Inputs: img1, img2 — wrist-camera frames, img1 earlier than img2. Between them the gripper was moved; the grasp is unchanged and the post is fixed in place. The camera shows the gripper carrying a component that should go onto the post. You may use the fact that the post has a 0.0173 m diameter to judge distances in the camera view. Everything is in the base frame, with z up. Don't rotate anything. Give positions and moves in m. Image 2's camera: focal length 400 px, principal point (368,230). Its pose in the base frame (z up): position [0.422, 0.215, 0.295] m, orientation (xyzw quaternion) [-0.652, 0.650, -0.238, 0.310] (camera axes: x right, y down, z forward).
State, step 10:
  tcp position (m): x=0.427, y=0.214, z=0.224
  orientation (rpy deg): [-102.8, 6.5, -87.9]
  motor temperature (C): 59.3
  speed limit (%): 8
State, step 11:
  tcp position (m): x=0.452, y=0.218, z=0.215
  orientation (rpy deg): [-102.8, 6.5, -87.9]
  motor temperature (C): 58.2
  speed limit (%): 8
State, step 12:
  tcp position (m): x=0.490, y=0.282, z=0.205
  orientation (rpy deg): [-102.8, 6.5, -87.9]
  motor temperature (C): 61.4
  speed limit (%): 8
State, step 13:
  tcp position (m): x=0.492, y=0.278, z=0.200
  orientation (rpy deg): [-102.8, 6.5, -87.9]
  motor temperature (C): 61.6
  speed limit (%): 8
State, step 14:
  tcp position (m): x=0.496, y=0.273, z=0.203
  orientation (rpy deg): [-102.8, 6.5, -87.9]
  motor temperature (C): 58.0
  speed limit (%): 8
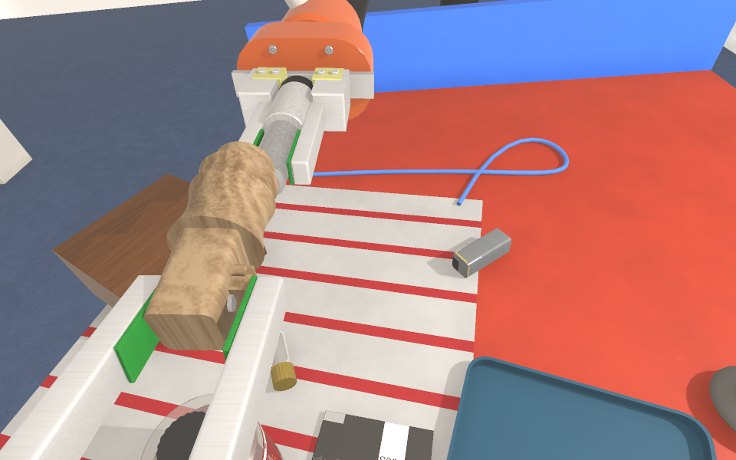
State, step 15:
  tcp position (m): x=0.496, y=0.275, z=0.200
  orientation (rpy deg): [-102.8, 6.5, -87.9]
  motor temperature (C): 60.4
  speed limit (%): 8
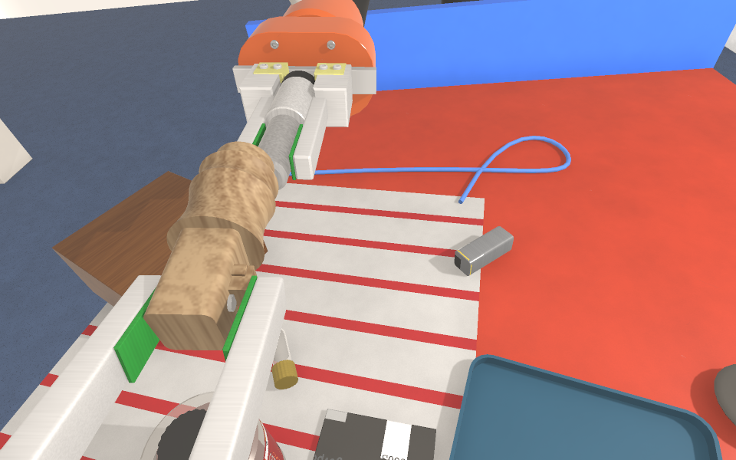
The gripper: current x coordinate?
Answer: 0.496 m
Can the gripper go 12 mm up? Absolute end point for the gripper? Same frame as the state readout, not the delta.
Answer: x=0.496, y=0.275, z=0.212
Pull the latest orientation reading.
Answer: [-102.8, 6.5, -87.9]
